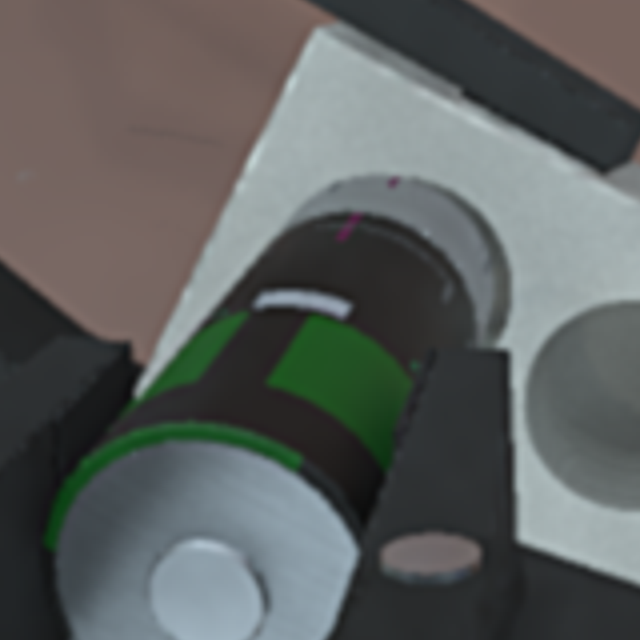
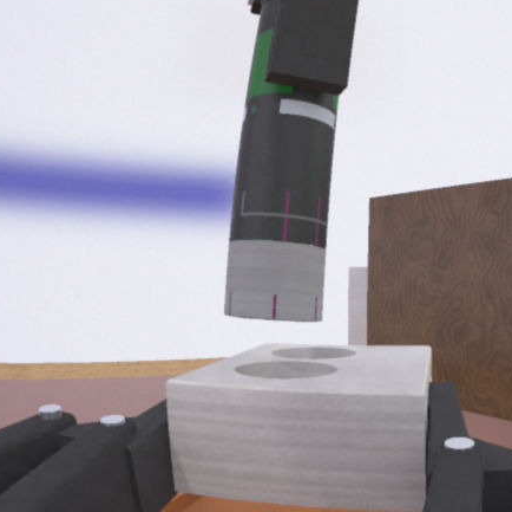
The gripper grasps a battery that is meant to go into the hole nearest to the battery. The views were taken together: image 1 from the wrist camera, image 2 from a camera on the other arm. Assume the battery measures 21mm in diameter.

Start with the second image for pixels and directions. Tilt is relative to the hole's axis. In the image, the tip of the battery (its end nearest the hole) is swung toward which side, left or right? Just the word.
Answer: left

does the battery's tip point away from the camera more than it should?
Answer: no

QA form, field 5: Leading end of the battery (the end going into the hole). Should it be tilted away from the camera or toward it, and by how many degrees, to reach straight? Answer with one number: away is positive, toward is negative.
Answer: 3°

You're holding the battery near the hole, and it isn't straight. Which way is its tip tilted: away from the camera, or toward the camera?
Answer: toward

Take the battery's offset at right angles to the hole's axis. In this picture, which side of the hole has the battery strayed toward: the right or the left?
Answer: It has strayed toward the left.

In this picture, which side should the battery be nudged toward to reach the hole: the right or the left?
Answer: It should be nudged toward the right.

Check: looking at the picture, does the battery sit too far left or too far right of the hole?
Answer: Too far left
